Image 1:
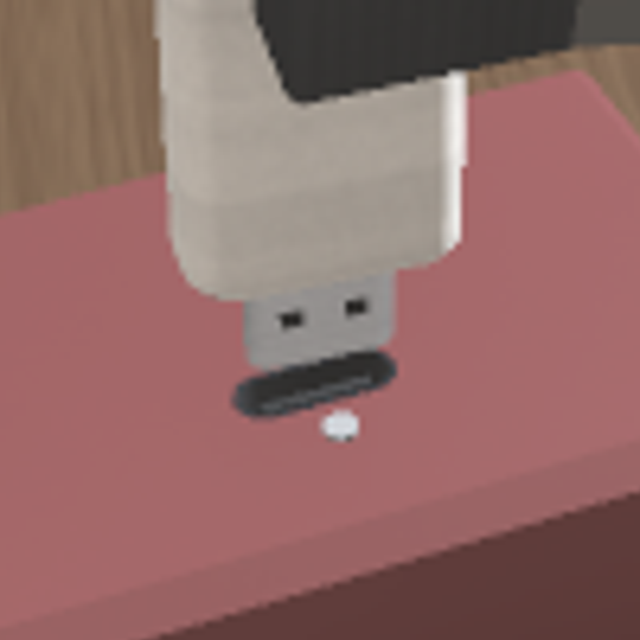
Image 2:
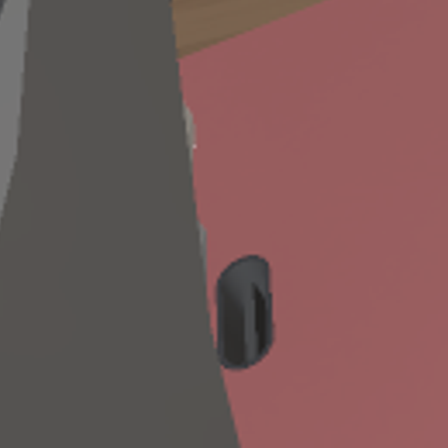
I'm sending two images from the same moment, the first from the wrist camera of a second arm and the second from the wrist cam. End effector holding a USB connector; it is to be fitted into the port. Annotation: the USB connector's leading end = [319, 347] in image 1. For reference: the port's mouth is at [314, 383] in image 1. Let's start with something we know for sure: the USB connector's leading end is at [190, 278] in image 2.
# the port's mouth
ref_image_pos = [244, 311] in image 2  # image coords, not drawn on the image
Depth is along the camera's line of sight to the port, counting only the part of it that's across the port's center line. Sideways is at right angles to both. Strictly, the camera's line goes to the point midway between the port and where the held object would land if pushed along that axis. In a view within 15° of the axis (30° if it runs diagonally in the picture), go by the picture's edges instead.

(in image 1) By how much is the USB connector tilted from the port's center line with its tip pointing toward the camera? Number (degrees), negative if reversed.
1
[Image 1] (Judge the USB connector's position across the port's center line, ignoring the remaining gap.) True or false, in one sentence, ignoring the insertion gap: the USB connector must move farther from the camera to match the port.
True, it must move farther from the camera.
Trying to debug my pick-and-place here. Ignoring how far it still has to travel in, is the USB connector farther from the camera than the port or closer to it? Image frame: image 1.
Closer
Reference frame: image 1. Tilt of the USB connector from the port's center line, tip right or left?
Left
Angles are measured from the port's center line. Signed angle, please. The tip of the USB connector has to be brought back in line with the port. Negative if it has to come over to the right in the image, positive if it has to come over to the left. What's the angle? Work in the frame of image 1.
-2°
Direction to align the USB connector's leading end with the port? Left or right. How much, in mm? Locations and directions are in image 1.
Left, 0.4 mm
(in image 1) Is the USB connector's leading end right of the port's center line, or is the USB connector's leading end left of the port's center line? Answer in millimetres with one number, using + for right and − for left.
0.4
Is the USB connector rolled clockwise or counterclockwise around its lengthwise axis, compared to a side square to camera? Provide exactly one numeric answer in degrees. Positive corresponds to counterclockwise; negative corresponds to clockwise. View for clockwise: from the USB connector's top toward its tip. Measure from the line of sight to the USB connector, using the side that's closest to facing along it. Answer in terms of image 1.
16
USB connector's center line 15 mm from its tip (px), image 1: [313, 119]
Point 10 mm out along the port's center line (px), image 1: [304, 242]
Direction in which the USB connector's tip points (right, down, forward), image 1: [-0.04, 0.76, 0.65]
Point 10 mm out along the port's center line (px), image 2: [175, 207]
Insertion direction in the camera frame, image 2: [0.43, 0.78, 0.46]
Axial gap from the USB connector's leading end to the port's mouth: 4.1 mm
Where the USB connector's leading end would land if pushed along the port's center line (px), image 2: [218, 319]
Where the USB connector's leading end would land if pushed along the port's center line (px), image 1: [323, 404]
